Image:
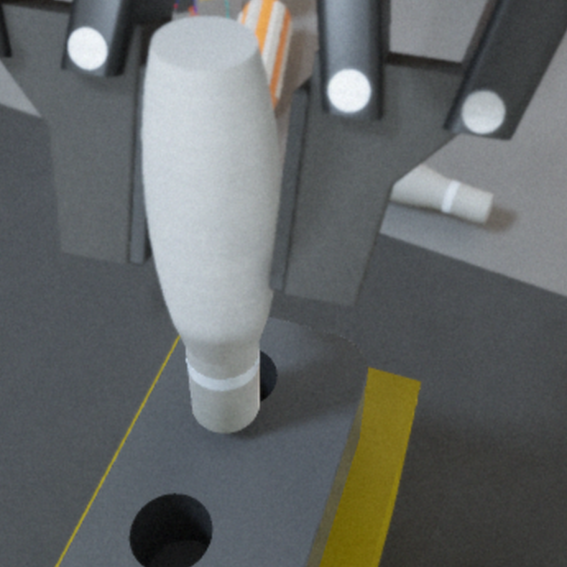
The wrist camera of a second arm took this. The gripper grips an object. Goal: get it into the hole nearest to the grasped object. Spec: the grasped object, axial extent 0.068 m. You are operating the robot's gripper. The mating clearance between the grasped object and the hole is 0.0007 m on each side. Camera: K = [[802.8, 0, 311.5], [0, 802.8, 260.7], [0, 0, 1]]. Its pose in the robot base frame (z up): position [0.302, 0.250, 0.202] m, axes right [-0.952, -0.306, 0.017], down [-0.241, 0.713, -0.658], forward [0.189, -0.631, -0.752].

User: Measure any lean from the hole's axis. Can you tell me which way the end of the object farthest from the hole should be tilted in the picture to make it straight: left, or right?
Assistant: Left
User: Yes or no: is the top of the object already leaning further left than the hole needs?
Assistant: no
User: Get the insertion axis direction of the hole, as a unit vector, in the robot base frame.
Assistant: [0.00, 0.00, -1.00]
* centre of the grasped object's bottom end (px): [226, 405]
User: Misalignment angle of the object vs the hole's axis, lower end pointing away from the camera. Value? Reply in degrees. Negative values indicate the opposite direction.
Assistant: -3
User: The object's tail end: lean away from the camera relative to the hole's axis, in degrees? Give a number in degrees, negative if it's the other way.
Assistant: 3
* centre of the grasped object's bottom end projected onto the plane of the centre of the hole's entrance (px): [227, 415]
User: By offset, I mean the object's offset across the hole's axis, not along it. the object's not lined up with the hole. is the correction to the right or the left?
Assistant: to the right
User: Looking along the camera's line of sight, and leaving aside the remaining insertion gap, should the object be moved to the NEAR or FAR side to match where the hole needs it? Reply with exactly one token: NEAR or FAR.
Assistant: FAR
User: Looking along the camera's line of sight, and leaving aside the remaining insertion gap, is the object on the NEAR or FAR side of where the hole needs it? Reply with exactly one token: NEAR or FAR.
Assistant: NEAR
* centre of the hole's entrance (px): [241, 376]
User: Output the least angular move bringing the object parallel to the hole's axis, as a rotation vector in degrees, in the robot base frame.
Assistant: [-4, 0, 0]
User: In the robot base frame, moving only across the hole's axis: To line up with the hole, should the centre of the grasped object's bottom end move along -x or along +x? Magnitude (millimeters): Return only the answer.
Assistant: 0.5 mm +x
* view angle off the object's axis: 35 degrees
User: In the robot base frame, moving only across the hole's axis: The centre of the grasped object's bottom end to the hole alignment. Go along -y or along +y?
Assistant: -y
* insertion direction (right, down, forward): [-0.02, 0.66, 0.75]
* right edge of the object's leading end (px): [257, 402]
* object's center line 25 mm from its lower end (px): [220, 306]
